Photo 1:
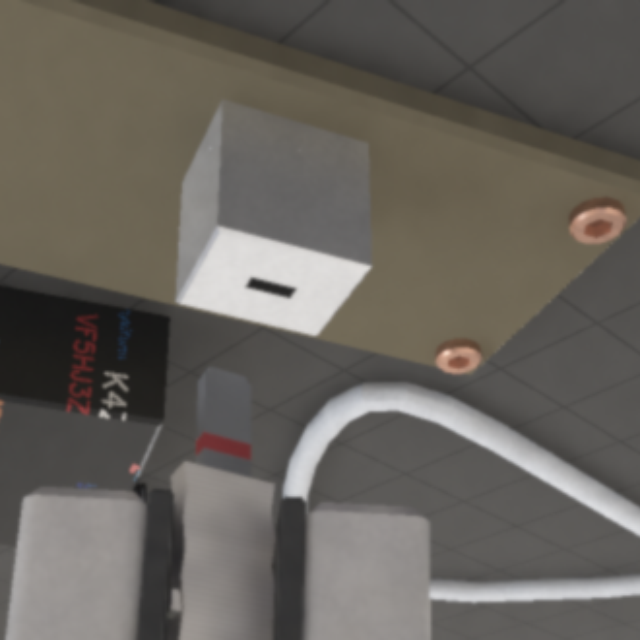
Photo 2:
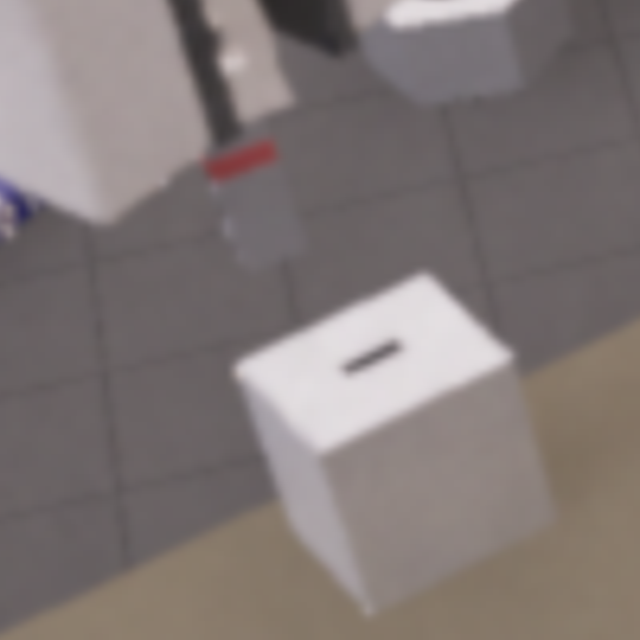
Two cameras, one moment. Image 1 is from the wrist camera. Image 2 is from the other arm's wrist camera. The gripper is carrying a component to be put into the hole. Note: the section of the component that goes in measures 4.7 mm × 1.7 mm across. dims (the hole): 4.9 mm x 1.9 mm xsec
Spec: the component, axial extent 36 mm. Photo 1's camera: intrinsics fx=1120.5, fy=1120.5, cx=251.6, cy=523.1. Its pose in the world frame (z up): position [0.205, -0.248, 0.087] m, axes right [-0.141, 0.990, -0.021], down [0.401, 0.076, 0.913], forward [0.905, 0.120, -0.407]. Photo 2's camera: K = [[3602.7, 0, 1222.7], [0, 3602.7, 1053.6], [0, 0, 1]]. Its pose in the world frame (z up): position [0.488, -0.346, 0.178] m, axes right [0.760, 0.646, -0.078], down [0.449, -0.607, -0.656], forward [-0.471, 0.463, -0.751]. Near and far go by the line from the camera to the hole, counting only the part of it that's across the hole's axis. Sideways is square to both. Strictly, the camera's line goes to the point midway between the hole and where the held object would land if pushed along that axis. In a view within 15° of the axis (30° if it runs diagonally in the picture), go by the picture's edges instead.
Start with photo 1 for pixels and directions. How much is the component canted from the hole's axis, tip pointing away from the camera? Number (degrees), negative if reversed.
3
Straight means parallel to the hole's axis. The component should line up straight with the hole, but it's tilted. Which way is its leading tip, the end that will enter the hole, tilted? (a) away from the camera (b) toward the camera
a
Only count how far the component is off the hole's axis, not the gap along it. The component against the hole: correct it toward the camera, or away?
away
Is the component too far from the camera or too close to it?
Too close to the camera, by 1.5 mm.
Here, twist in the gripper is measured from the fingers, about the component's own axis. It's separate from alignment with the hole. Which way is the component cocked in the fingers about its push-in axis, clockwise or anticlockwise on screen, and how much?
clockwise, 25°
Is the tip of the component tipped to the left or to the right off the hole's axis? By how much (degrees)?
left, 1 degree
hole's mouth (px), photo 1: [271, 287]
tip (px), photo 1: [224, 375]
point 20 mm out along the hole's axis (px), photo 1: [267, 467]
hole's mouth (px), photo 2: [371, 357]
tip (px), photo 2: [274, 258]
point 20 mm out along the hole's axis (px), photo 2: [296, 122]
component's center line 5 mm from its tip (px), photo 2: [252, 196]
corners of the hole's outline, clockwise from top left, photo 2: [335, 366], [395, 337], [408, 349], [347, 378]
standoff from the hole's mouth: 11.1 mm
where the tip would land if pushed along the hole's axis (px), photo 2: [317, 385]
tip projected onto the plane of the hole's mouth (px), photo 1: [227, 277]
